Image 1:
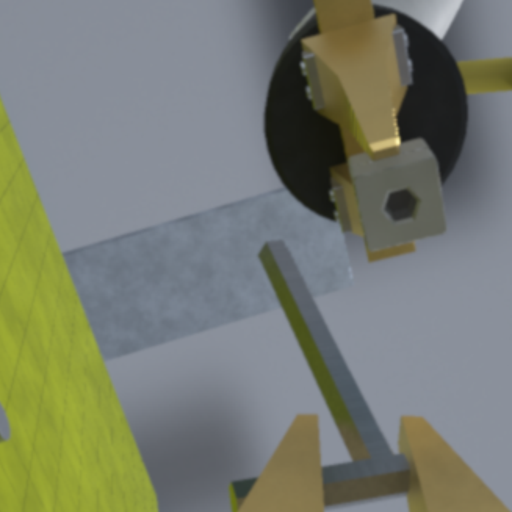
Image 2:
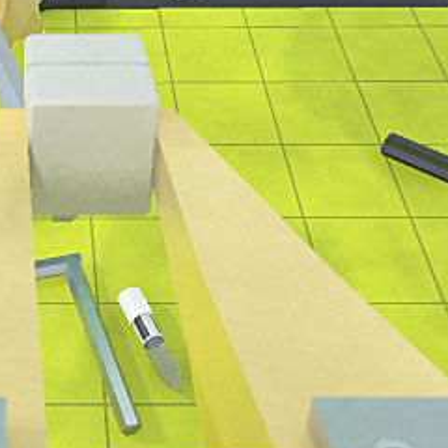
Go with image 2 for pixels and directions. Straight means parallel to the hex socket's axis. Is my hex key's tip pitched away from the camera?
Yes.
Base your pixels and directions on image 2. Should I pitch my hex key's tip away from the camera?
No.
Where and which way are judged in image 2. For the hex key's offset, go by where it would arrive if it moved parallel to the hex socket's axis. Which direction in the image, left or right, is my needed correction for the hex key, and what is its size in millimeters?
Right, 5.2 mm
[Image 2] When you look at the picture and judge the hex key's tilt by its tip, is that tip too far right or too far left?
The tip is too far right.
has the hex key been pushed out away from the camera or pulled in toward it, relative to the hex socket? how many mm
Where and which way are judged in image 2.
pushed out away from the camera, 33.4 mm
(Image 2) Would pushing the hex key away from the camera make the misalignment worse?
Yes
